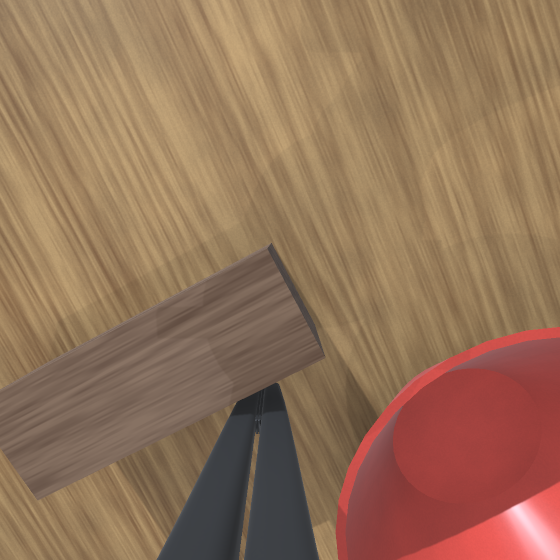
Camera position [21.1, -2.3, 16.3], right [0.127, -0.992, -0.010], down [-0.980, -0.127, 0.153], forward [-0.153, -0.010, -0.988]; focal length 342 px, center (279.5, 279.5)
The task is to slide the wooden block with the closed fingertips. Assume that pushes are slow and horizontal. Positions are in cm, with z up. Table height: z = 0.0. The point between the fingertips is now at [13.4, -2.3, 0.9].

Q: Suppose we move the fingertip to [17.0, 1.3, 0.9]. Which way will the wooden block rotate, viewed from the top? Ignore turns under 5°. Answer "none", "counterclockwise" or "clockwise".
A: counterclockwise
